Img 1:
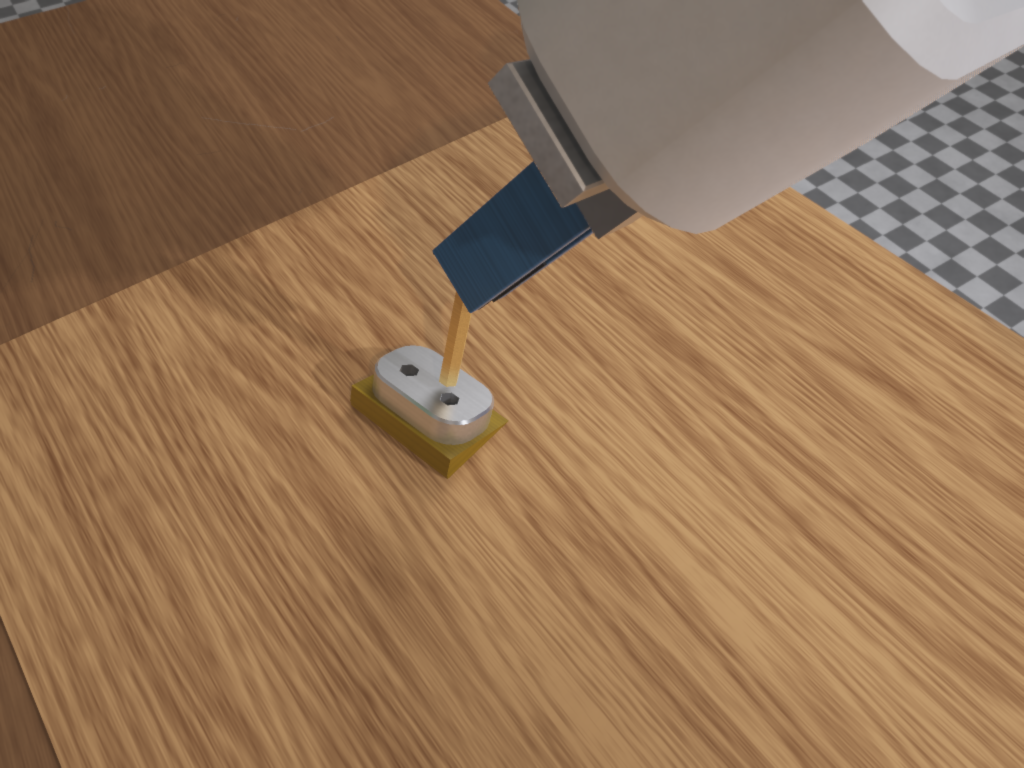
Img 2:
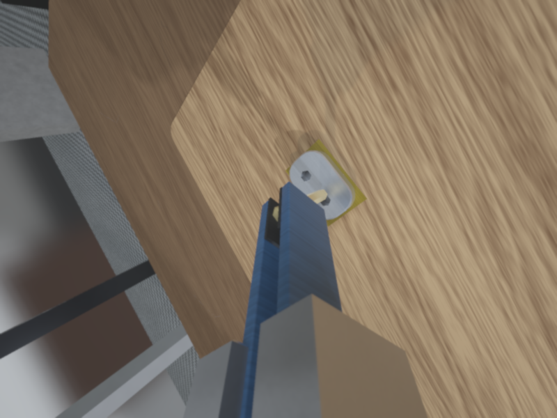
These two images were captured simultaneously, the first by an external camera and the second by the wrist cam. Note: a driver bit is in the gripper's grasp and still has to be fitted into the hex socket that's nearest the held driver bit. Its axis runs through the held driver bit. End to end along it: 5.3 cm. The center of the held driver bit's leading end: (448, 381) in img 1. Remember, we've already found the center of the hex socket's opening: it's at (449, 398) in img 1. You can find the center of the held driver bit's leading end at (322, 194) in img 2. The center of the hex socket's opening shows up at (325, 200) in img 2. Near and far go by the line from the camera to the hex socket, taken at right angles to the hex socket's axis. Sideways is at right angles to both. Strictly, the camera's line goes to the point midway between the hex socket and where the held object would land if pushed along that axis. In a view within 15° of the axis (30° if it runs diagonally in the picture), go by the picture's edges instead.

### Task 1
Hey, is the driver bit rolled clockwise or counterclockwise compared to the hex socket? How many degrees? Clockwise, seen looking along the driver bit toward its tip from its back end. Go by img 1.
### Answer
0°
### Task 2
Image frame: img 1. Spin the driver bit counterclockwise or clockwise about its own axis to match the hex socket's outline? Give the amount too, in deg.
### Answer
0°
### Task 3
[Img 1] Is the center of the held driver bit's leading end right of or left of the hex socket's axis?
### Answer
Left
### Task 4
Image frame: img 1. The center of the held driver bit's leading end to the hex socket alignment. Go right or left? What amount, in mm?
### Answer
2 mm right
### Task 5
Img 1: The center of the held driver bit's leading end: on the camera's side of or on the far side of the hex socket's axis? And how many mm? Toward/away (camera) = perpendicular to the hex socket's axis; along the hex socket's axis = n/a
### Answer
4 mm to the far side
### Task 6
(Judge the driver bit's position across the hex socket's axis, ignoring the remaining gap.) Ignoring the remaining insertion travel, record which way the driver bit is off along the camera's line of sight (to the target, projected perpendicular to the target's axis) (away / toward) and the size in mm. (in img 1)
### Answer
Away, 4 mm
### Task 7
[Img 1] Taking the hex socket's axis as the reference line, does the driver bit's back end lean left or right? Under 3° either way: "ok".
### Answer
ok
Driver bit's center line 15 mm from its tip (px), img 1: (455, 343)
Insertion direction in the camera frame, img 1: [-0.20, 0.77, 0.61]
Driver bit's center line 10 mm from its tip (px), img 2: (316, 197)
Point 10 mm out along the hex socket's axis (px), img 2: (319, 203)
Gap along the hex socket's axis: 4 mm
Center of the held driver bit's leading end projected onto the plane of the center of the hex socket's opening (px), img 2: (324, 193)
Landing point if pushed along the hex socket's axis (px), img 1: (446, 390)
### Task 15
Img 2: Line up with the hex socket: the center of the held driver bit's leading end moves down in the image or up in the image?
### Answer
Down
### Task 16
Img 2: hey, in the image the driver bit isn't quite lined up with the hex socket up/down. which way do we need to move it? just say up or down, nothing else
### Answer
down
